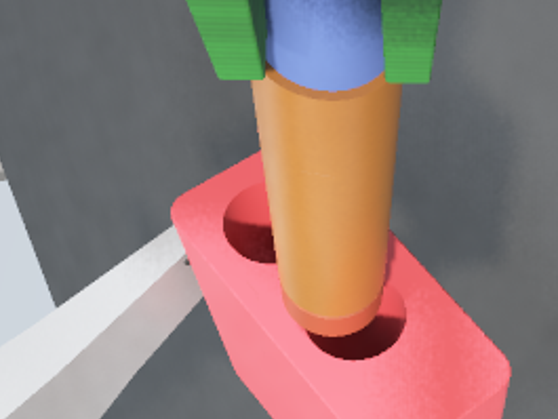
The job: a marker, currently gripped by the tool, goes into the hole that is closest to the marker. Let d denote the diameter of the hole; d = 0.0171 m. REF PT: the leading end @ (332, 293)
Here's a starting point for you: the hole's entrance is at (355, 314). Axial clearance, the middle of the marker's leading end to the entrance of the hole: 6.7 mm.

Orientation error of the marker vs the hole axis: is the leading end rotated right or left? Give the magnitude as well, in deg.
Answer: Left, 4°
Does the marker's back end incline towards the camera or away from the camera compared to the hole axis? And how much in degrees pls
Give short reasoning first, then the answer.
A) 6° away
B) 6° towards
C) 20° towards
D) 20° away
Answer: If it were straight, the marker would be seen about 31° from end-on
It's seen about 25° from end-on
Its back end leans 31 - 25 = 6° towards the camera, so its leading end points away from the camera
Answer: B
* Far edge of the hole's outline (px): (348, 271)
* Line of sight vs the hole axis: 29°
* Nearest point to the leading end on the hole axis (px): (352, 294)
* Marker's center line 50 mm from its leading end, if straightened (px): (294, 66)
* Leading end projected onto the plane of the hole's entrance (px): (336, 313)
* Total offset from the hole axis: 3.1 mm
